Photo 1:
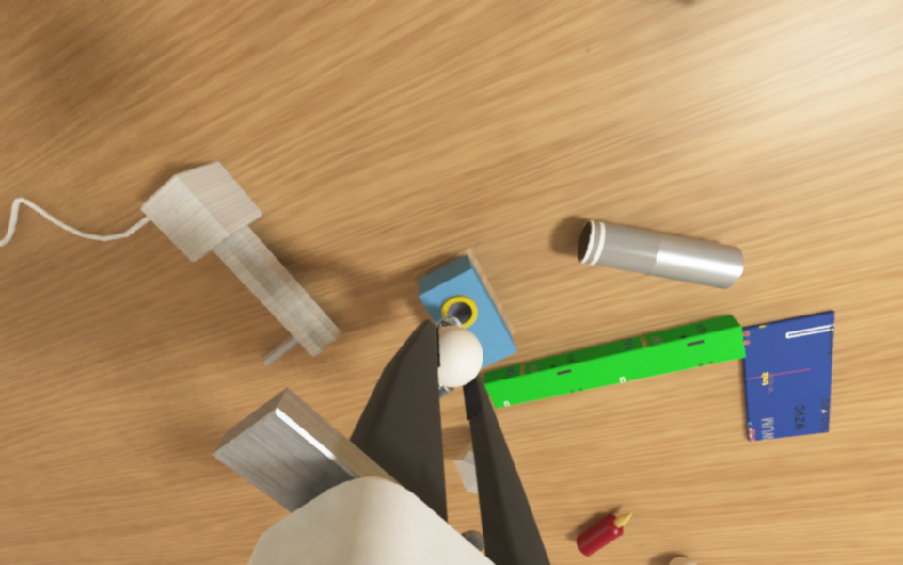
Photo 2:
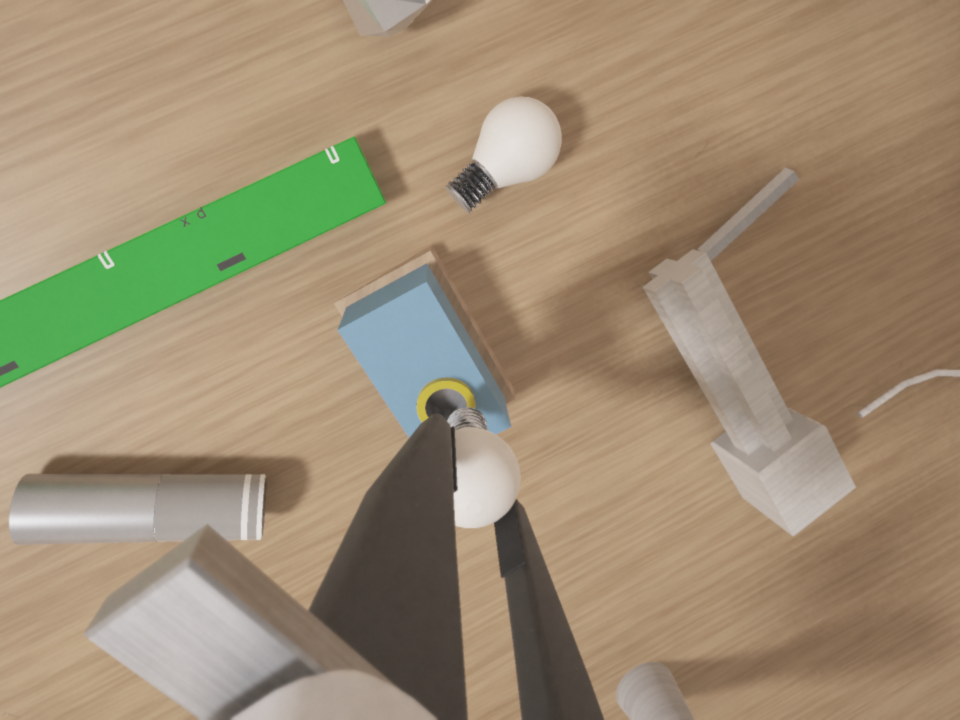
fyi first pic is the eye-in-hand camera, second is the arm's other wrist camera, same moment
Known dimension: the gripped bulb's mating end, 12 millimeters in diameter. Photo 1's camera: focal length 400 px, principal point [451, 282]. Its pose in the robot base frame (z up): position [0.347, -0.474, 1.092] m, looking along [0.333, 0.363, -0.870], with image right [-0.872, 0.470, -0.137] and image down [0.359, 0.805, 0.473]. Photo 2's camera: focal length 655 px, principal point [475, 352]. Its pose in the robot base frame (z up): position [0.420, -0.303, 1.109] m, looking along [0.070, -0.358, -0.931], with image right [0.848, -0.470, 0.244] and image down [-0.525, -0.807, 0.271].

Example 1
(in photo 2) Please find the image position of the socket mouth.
[446, 407]

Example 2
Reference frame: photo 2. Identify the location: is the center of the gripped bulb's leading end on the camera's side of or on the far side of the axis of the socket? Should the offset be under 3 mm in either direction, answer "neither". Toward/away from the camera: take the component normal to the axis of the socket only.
neither

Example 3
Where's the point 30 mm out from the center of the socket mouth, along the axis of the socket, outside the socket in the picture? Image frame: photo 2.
[448, 458]

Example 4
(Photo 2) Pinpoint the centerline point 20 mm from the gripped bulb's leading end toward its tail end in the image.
[469, 462]

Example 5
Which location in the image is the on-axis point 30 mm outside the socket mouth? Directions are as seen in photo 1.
[464, 344]

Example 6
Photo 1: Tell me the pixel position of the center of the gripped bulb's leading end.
[449, 326]

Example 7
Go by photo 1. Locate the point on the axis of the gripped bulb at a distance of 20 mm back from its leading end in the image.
[451, 347]

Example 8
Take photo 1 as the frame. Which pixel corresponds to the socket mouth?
[459, 313]

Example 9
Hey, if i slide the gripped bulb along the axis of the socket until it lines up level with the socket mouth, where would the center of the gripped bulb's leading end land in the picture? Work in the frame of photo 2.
[464, 404]

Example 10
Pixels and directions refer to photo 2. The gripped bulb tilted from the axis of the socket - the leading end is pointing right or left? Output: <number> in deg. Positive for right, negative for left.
1

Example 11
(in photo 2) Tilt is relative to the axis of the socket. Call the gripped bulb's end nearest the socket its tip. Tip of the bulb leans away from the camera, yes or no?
No

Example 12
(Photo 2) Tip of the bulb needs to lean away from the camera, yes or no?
Yes

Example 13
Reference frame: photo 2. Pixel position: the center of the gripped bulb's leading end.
[466, 423]

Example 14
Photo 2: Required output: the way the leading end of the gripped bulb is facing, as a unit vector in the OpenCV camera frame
[-0.06, -0.41, 0.91]

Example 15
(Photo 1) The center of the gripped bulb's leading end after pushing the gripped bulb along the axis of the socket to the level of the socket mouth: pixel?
[448, 314]
